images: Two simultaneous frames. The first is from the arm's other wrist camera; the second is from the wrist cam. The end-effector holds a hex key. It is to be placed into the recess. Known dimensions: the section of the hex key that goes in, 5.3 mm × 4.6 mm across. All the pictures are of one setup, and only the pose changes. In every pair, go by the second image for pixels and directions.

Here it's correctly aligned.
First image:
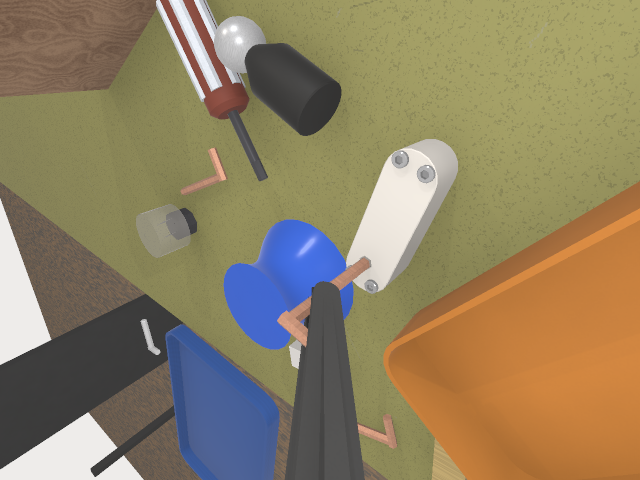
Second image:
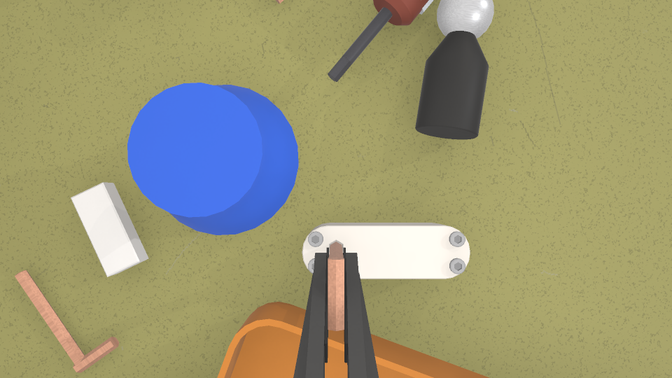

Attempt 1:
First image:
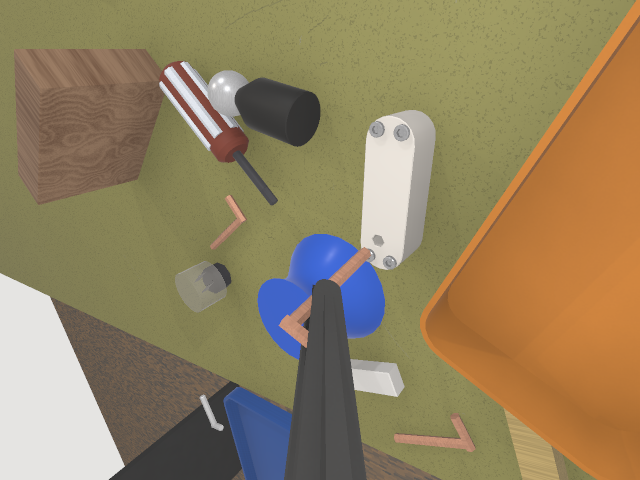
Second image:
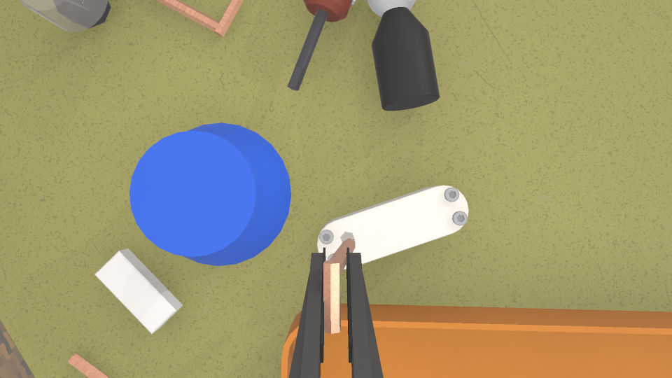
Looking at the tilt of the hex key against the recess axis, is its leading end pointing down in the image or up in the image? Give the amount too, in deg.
Up, 2.6°
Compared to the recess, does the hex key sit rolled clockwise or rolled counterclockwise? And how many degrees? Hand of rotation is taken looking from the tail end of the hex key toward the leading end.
Clockwise, 18.6°
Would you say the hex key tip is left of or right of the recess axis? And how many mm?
0 mm
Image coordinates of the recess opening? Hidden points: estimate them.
[347, 238]
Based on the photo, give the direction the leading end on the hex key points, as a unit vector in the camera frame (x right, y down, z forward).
[0.13, -0.02, 0.99]

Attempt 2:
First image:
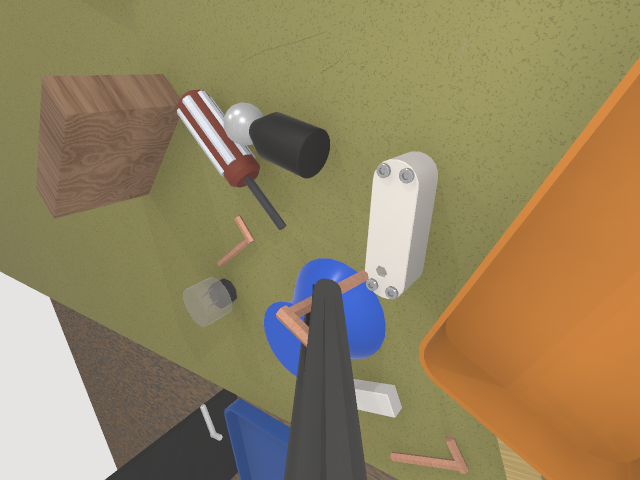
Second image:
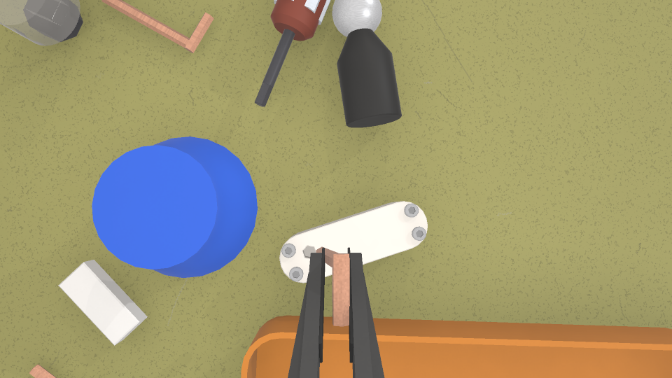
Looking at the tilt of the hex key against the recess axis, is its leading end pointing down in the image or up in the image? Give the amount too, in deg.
Down, 2.9°
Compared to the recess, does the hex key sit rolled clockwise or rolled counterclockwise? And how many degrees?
Clockwise, 17.9°
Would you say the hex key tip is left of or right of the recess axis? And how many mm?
Right, 6 mm
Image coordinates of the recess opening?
[309, 252]
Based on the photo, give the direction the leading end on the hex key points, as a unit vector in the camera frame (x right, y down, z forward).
[-0.14, 0.10, 0.98]
